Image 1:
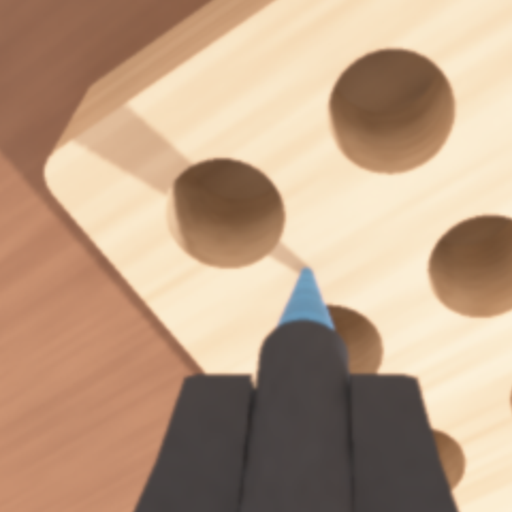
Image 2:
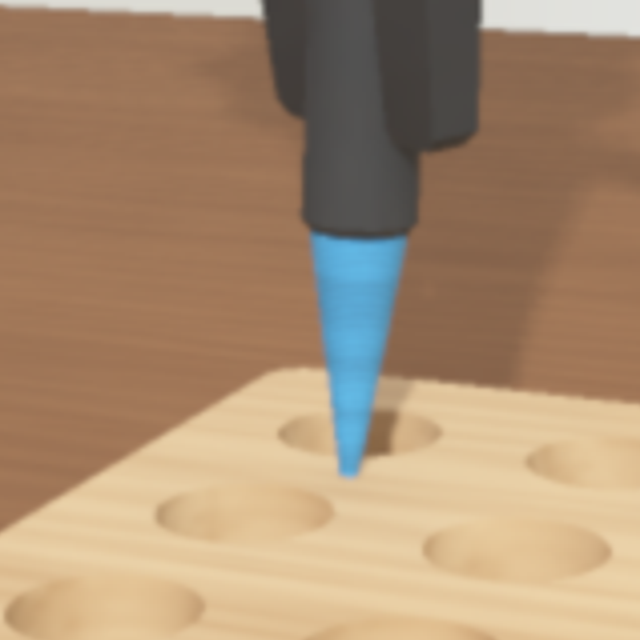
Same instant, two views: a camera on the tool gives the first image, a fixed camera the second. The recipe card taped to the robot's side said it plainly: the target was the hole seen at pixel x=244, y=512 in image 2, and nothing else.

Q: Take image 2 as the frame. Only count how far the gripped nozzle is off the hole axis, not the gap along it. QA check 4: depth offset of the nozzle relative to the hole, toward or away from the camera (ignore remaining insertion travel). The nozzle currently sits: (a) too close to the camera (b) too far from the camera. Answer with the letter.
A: b
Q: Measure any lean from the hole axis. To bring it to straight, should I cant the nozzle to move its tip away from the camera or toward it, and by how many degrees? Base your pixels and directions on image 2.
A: Tip away from the camera, 2°
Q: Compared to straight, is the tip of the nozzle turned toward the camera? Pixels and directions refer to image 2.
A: Yes
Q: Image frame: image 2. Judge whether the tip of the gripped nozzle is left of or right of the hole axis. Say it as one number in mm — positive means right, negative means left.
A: +8.3
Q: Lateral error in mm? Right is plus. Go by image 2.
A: 8.3 mm
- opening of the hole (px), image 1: (328, 352)
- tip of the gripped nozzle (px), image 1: (307, 273)
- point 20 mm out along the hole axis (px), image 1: (328, 448)
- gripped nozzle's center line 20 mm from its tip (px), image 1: (303, 354)
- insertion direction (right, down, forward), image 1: [0.00, -0.60, 0.80]
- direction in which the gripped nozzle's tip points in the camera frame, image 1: [0.00, -0.55, 0.83]
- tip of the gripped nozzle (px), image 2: (348, 474)
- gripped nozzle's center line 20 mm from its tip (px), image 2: (358, 233)
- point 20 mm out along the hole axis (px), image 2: (239, 263)
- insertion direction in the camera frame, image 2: [0.01, 0.98, 0.21]
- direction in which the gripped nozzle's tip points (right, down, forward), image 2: [-0.04, 0.98, 0.18]
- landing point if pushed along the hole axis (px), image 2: (348, 476)
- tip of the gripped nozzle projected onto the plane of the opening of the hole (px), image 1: (307, 272)
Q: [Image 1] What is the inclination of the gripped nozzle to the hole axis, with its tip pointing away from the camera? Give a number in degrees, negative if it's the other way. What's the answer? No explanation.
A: +3
